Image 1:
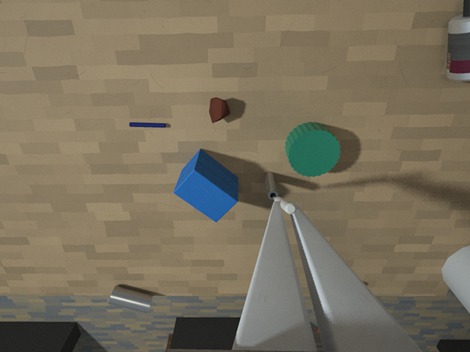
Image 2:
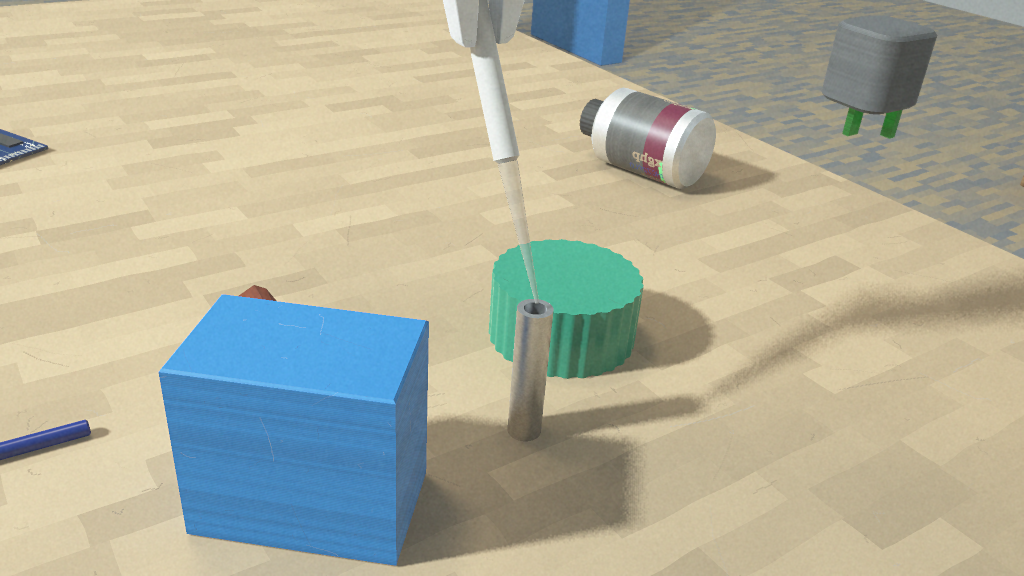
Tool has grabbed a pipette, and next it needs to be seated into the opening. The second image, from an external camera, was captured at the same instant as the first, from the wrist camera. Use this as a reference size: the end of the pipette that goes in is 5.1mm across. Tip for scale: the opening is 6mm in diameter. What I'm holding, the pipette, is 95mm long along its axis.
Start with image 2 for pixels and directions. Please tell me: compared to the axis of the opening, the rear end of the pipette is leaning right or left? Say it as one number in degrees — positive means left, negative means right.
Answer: +17
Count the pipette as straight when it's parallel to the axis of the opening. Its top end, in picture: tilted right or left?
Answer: left
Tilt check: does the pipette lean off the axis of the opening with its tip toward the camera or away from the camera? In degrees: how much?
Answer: Toward, 22 deg
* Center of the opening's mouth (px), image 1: (273, 195)
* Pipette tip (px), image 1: (273, 197)
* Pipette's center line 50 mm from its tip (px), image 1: (280, 202)
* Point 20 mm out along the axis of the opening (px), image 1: (275, 207)
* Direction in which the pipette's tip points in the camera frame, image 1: [0.03, 0.00, 1.00]
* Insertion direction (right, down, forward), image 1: [0.02, -0.46, 0.89]
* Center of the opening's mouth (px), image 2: (535, 308)
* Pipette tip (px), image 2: (537, 303)
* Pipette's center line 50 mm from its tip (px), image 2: (495, 107)
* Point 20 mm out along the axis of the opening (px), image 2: (541, 239)
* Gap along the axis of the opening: 0.2 cm
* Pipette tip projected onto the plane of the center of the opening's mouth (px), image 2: (536, 309)
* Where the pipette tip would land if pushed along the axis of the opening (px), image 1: (273, 196)
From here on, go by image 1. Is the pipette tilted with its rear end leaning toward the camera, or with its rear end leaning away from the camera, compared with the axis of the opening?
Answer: Toward
